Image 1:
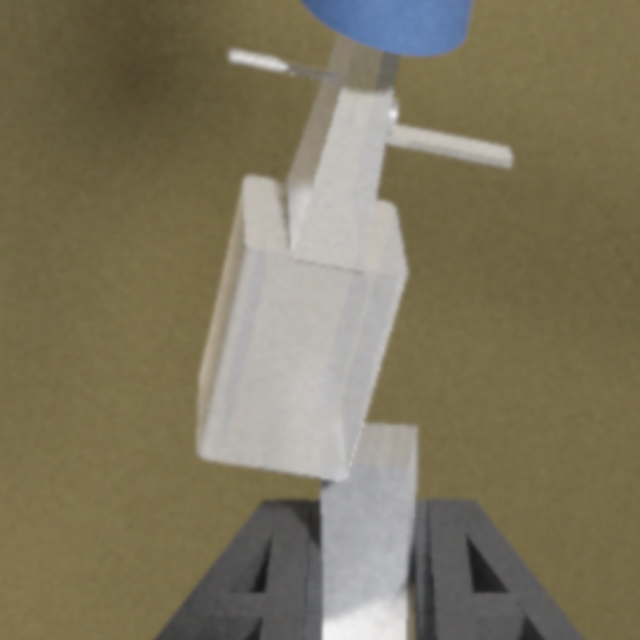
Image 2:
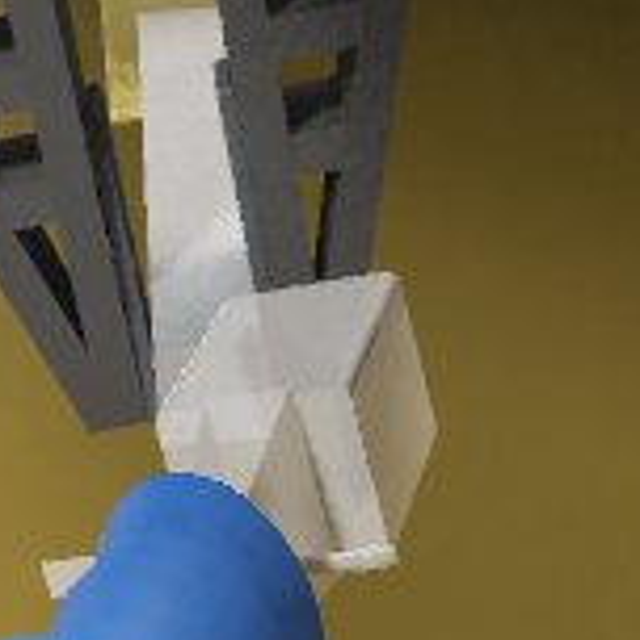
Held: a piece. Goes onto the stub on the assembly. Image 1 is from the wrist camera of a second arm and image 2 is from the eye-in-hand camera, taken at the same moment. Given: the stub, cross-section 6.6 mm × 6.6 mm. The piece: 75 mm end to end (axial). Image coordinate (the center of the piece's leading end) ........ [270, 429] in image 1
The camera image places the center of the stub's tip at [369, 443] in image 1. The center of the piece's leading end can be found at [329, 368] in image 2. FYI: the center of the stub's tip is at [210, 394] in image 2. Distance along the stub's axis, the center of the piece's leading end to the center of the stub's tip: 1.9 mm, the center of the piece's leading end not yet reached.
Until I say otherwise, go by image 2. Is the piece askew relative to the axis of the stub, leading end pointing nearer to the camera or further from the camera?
Further

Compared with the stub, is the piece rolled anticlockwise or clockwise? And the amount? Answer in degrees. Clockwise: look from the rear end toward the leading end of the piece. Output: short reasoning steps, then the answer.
Across its leading end, its midline runs from [242, 382] to [419, 353]
Matched to the stub, that would run from [239, 366] to [421, 370]
So it's rolled about 11° anticlockwise
So: 11 degrees anticlockwise

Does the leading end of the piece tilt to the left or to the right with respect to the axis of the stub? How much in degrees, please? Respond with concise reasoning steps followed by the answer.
Leading end at [329, 368]
30 mm back along its center line: [226, 591]
If it were straight, that would be at [373, 620]
The difference has a component of 141.7 px to the left
At about 19.54 px/mm, that's 141.7 / 19.54 = 7.3 mm
Its rear end leans asin(7.3 / 30) = 14° that way, so its leading end points to the right
So: 14 degrees right
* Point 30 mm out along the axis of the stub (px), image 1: [371, 56]
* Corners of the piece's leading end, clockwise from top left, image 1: [198, 377], [339, 400], [347, 484], [195, 460]
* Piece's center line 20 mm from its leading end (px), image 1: [331, 193]
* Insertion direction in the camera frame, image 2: [-0.02, -0.49, 0.87]
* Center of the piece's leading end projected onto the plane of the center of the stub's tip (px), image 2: [327, 355]
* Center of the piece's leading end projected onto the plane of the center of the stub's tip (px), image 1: [271, 451]

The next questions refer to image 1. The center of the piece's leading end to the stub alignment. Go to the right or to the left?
Right

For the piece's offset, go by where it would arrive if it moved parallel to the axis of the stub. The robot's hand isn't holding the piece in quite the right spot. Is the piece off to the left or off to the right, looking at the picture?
It's off to the left.

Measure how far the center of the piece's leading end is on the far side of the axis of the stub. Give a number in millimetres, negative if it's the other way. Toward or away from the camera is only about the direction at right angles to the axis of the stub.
-1.0

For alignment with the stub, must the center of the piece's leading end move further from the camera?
Yes
